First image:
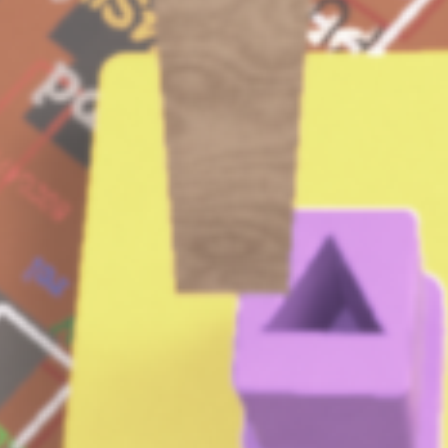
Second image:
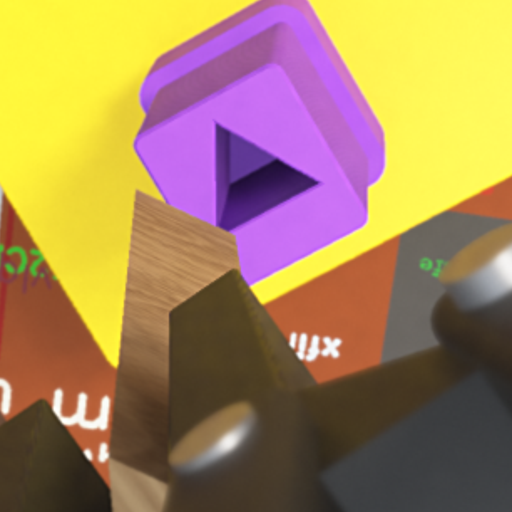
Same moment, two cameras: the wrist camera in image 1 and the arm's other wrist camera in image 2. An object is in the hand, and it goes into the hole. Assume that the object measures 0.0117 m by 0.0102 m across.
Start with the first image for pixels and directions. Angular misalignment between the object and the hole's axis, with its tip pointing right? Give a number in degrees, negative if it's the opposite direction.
-8
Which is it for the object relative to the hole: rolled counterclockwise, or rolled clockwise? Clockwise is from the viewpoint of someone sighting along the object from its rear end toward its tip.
Counterclockwise
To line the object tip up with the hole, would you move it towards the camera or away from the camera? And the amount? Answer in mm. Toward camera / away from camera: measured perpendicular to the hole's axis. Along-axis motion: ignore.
3.3 mm towards
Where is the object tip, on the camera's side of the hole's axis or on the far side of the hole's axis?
Far side
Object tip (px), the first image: [231, 264]
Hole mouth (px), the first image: [324, 298]
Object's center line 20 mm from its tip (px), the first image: [231, 173]
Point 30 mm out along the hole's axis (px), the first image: [293, 174]
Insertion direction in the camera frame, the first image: [0.14, 0.25, 0.96]
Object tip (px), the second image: [172, 240]
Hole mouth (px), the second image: [249, 182]
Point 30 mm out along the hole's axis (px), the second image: [229, 272]
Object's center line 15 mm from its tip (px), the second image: [172, 272]
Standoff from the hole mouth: 8.2 mm
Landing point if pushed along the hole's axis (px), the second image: [179, 217]
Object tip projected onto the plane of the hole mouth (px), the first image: [242, 294]
